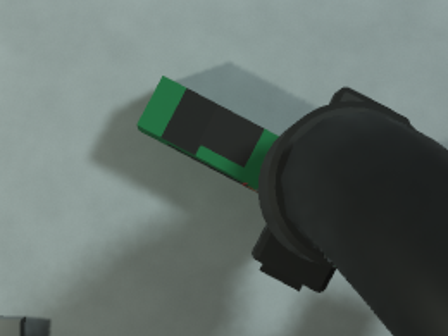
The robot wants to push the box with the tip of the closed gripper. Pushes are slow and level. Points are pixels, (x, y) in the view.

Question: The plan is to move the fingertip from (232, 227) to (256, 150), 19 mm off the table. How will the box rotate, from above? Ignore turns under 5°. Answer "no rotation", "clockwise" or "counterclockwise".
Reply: counterclockwise
